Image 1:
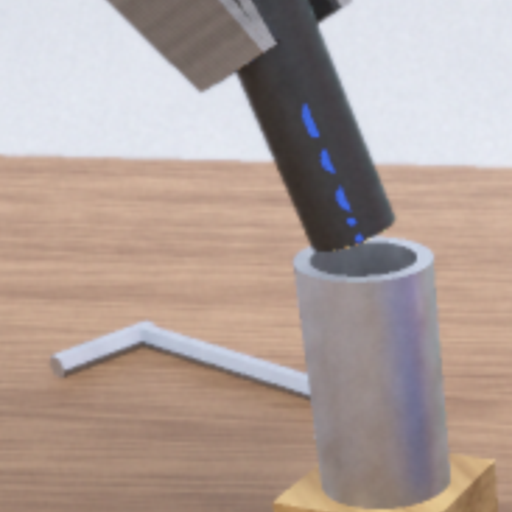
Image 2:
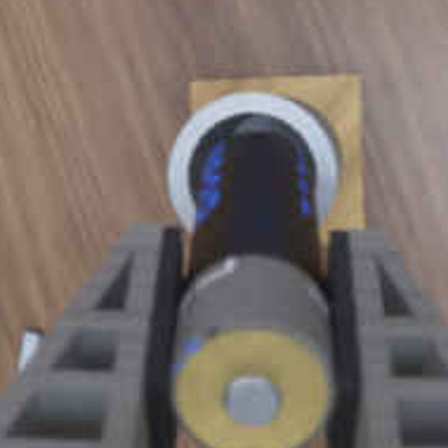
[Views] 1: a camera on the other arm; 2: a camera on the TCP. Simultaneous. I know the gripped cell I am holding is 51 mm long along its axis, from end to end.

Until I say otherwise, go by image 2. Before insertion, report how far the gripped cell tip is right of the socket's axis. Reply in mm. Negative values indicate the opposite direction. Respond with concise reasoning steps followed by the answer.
Leading end at (257, 182), socket at (251, 177)
Gap along the axis ≈ 4.0 mm
Pushed straight in, it lands at (260, 180)
Its miss has a component of 8.6 px right
Scale that way ≈ 7.57 px/mm
Offset = 8.6 / 7.57 = 1.1 mm
Answer: 1.1
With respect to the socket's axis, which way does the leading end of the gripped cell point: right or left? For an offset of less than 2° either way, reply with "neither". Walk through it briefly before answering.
Leading end at (257, 182)
50 mm back along its center line: (252, 396)
If it were straight, that would be at (192, 227)
The difference has a component of 53.5 px right
At about 12.08 px/mm, that's 53.5 / 12.08 = 4.4 mm
Its rear end leans asin(4.4 / 50) = 5° that way, so its leading end points left
Answer: left
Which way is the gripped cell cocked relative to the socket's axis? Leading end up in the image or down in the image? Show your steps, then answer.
Leading end at (257, 182)
50 mm back along its center line: (252, 396)
If it were straight, that would be at (192, 227)
The difference has a component of 173.6 px down in the image
At about 11.9 px/mm, that's 173.6 / 11.9 = 14.6 mm
Its rear end leans asin(14.6 / 50) = 17° that way, so its leading end points up in the image
Answer: up
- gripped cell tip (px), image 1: (354, 235)
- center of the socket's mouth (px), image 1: (363, 258)
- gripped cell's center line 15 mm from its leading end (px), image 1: (315, 142)
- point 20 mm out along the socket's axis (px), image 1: (350, 130)
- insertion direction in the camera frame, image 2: [0.05, -0.16, 0.99]
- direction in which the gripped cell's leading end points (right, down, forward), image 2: [-0.04, -0.44, 0.90]
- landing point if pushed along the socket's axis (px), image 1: (357, 260)
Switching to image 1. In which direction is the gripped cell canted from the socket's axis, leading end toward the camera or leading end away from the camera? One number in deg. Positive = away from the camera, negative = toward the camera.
-5
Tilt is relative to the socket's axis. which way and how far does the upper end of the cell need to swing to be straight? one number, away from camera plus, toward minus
-5°
